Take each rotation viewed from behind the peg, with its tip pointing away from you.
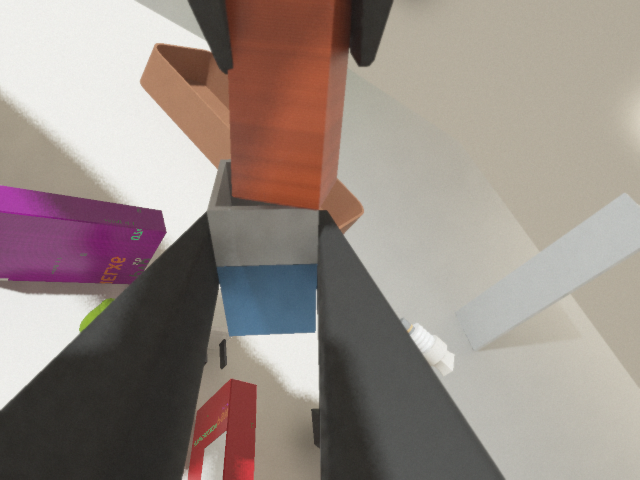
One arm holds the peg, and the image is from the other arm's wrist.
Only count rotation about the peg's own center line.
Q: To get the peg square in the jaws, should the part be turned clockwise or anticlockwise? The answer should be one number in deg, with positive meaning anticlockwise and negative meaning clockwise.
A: 17
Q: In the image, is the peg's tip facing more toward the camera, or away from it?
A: away
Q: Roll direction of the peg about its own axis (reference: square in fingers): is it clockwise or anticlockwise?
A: clockwise
